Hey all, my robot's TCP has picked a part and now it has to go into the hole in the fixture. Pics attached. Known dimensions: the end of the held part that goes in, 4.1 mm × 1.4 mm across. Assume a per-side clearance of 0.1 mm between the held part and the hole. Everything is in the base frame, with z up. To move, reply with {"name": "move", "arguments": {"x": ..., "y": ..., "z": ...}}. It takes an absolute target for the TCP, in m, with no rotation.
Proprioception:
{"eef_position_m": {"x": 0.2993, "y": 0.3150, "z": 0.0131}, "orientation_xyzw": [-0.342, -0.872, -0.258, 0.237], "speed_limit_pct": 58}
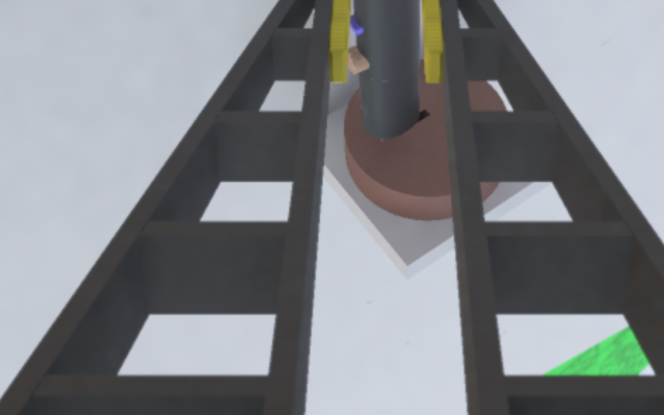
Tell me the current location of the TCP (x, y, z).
{"x": 0.2993, "y": 0.3150, "z": 0.0131}
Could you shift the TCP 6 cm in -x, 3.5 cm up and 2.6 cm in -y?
{"name": "move", "arguments": {"x": 0.2393, "y": 0.2890, "z": 0.0481}}
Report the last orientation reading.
[-0.342, -0.872, -0.258, 0.237]
